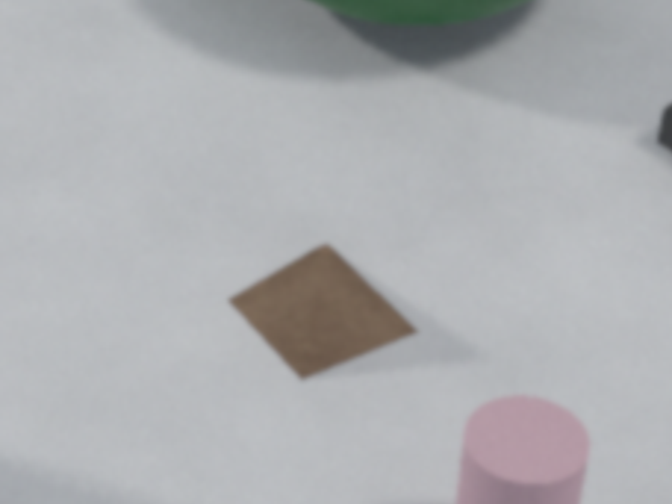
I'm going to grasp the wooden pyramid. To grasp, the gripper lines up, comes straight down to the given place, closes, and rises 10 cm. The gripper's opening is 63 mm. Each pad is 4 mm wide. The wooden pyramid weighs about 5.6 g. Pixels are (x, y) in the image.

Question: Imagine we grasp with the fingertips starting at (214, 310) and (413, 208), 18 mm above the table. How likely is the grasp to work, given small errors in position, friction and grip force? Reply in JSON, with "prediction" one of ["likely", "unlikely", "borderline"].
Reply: {"prediction": "borderline"}
